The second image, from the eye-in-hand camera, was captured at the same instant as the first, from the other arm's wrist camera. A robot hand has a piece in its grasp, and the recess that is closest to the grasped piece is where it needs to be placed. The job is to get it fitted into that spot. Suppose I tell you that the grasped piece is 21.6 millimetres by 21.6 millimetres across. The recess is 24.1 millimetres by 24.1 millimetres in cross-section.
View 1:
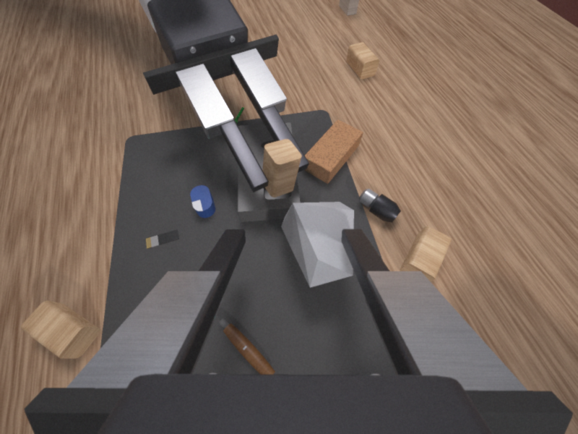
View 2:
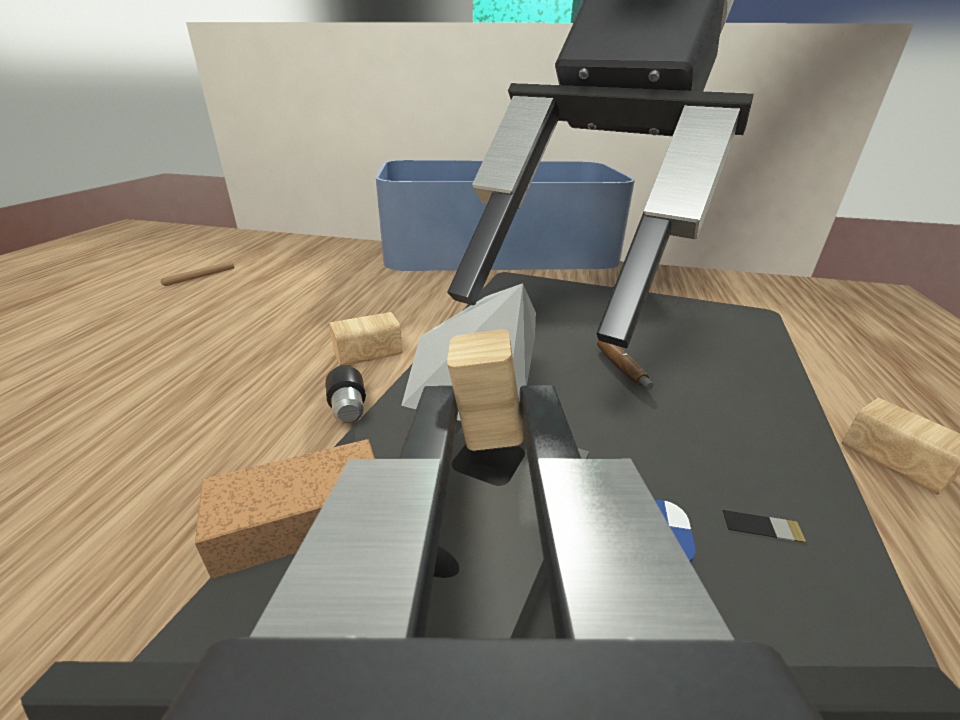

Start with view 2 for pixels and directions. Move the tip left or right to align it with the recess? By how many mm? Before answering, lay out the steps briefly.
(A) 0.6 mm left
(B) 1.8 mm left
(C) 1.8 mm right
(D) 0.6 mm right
Tip at (494, 429), recess at (488, 458)
Gap along the axis ≈ 10.7 mm
Pushed straight in, it lands at (493, 450)
Its miss has a component of 4.5 px right
Scale that way ≈ 2.52 px/mm
Offset = 4.5 / 2.52 = 1.8 mm
Answer: B

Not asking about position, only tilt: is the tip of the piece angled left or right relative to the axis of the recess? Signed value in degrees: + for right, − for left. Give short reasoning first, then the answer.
Tip at (494, 429)
30 mm back along its center line: (482, 364)
If it were straight, that would be at (497, 363)
The difference has a component of 15.0 px left
At about 2.82 px/mm, that's 15.0 / 2.82 = 5.3 mm
Its back end leans asin(5.3 / 30) = 10° that way, so its tip points right
Answer: 10

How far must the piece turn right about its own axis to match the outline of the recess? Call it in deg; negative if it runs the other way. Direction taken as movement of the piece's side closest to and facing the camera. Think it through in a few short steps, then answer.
Across its tip, its midline runs from (467, 432) to (522, 426)
Matched to the recess, that would run from (470, 424) to (520, 434)
So it's rolled about 25° right
Answer: -25

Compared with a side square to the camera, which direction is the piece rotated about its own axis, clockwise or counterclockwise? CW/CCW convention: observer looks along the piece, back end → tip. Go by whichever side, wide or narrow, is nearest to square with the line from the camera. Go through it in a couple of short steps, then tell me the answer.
Across its tip, its midline runs from (467, 432) to (522, 426)
Square to the camera, that would run from (467, 434) to (521, 424)
So it's rolled about 6° clockwise
Answer: clockwise

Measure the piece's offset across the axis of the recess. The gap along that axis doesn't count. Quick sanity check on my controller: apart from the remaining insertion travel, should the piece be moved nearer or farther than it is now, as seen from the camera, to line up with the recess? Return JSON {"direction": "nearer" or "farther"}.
{"direction": "nearer"}

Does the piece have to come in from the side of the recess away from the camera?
Yes

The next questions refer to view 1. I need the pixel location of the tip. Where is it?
(277, 184)

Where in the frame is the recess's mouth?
(277, 187)

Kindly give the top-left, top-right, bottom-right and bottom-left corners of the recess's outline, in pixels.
(262, 176), (289, 174), (292, 197), (264, 199)

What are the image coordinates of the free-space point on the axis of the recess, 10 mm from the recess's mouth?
(276, 180)

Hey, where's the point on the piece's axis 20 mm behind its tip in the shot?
(280, 168)

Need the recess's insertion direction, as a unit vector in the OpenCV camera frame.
[0.00, 0.46, 0.89]

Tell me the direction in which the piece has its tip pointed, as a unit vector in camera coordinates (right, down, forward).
[-0.14, 0.55, 0.82]

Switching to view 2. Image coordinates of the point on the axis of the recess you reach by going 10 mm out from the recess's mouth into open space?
(489, 438)

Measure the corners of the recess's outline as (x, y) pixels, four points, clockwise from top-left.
(475, 431), (528, 449), (504, 489), (446, 467)

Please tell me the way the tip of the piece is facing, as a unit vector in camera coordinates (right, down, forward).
[0.16, 0.84, 0.53]

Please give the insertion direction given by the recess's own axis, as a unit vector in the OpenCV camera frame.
[-0.02, 0.85, 0.52]

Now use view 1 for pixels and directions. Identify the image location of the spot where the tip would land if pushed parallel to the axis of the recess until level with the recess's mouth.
(277, 192)

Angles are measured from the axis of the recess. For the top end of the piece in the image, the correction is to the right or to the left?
left

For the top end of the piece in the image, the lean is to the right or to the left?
right
